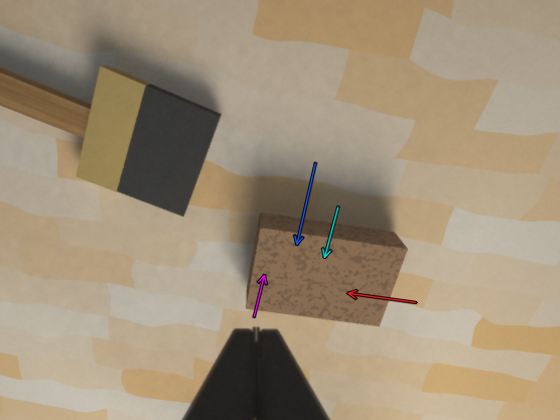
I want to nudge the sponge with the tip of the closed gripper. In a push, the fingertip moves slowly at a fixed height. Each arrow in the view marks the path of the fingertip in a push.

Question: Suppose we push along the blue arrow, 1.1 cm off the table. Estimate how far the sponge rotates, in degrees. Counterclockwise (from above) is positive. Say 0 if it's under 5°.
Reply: 16
